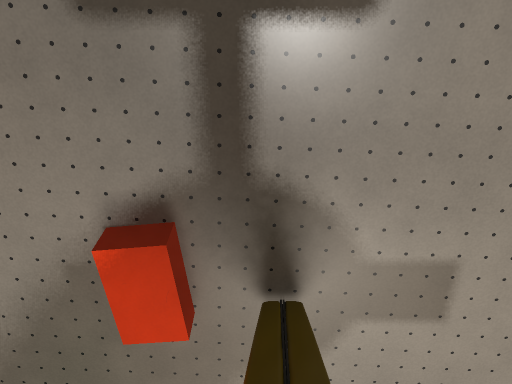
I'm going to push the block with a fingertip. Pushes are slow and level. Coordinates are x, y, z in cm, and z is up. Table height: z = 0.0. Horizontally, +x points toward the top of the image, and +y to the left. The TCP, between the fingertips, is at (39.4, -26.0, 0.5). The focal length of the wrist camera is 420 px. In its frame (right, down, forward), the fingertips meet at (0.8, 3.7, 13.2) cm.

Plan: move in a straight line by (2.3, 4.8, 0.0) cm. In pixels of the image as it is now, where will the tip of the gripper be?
(121, 247)

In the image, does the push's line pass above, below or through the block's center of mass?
Above it

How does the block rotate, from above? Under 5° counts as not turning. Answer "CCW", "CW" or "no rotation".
CCW
